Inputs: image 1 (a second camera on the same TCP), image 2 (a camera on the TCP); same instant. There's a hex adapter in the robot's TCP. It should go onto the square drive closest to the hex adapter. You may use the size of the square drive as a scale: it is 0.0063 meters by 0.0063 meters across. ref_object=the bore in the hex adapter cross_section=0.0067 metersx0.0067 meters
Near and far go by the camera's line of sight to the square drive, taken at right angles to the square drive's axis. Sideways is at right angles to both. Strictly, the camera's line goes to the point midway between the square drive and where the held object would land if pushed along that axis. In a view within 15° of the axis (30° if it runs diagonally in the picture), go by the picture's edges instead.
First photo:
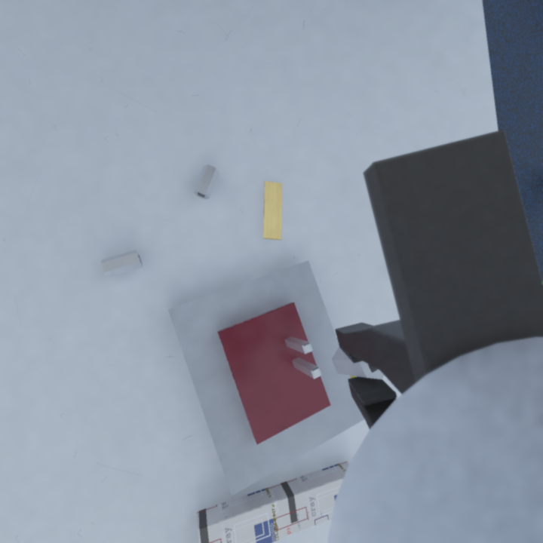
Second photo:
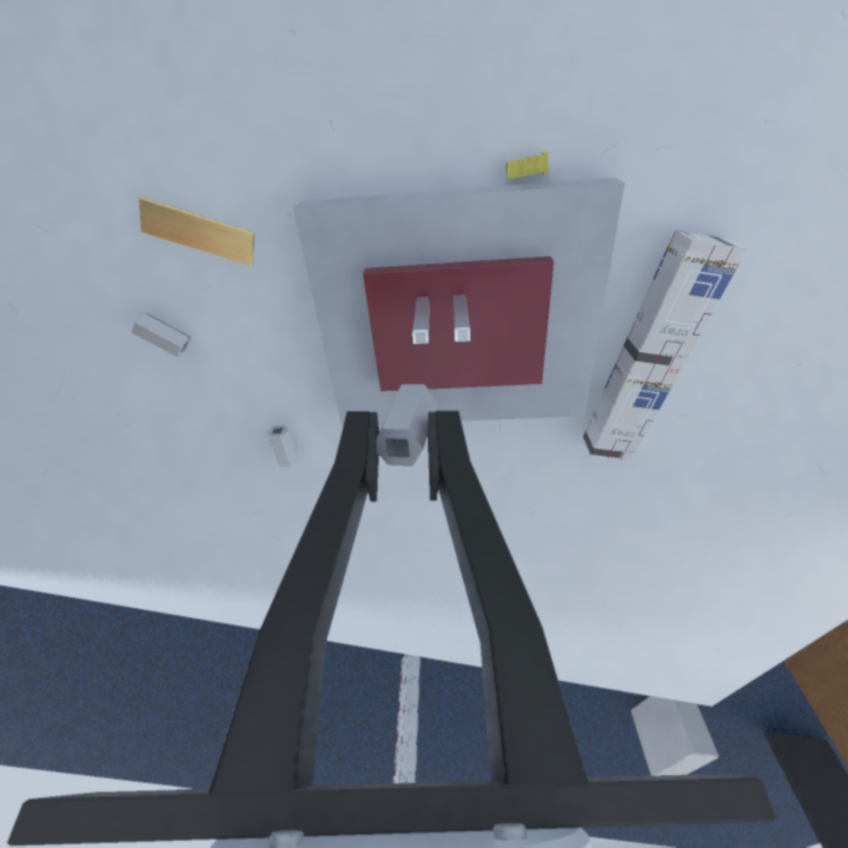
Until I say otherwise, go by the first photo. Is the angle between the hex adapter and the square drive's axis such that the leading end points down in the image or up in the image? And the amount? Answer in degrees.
down, 8 degrees
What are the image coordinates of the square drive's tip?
x=307, y=348
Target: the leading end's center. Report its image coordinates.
x=344, y=361
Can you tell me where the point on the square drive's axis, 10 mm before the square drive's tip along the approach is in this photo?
x=313, y=350
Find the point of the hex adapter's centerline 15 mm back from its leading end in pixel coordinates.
x=360, y=361
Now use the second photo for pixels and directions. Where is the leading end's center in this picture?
x=415, y=401
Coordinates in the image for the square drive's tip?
x=420, y=337
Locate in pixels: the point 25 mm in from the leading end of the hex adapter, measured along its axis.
x=398, y=445
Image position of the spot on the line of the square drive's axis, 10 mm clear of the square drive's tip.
x=419, y=348
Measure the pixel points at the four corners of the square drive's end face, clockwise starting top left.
x=413, y=332, x=426, y=331, x=427, y=343, x=414, y=343
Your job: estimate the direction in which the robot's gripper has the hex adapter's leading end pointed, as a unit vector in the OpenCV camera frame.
[0.18, -0.55, 0.82]
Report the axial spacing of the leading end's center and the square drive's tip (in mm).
49.2 mm
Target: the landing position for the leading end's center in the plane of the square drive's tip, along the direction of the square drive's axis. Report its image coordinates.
x=420, y=337
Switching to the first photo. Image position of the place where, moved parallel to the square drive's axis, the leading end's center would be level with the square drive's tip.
x=307, y=348
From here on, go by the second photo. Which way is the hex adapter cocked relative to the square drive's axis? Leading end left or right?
right
